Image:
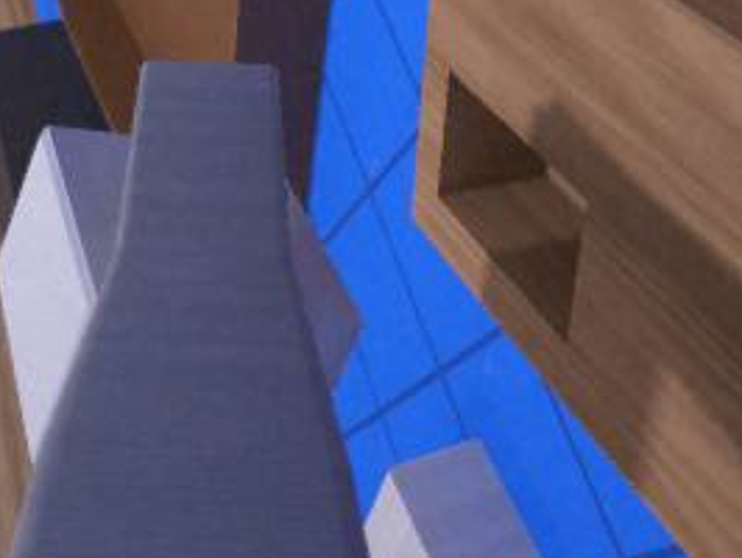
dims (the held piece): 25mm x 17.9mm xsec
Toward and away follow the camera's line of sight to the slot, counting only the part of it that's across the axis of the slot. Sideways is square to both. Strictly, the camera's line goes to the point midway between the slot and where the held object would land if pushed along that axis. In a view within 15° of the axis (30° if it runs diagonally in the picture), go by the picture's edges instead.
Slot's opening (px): (504, 198)
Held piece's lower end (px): (289, 299)
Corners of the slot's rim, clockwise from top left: (449, 69), (587, 200), (566, 345), (437, 197)
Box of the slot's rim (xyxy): [437, 69, 587, 345]
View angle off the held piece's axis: 61 deg
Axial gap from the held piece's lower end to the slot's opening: 0.031 m
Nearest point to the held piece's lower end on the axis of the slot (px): (262, 263)
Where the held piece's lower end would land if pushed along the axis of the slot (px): (541, 228)
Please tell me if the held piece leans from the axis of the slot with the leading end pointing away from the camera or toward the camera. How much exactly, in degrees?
11 deg away
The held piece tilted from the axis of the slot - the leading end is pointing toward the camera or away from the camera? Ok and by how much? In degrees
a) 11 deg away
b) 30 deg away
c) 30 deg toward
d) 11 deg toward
a
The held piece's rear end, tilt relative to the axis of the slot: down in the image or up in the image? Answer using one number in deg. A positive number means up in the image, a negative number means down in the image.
15
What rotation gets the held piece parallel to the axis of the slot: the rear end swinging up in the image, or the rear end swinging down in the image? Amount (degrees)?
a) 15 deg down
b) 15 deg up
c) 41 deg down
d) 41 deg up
a
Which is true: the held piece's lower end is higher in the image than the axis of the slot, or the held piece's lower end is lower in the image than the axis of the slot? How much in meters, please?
0.004 m lower
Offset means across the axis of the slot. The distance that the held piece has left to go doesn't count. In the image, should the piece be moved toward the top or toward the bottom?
Top
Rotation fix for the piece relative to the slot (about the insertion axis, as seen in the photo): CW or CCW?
CCW
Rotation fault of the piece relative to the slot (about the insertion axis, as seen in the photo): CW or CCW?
CW
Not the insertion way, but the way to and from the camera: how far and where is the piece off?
6 mm too close to the camera
